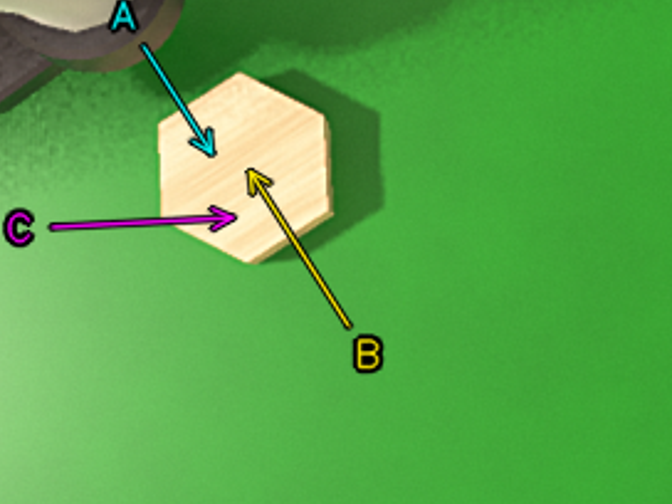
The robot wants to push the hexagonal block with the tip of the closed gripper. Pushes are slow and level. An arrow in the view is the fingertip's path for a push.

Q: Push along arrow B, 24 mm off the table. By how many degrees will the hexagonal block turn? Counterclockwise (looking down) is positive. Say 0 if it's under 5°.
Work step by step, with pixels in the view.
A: The push goes from (348, 326) to (250, 171).
In the view, it goes mostly up.
The center of mass is at (247, 170).
The push's line passes through the center of mass.
Pushing up, through the center of mass, slides it with almost no turn.
Answer: 0
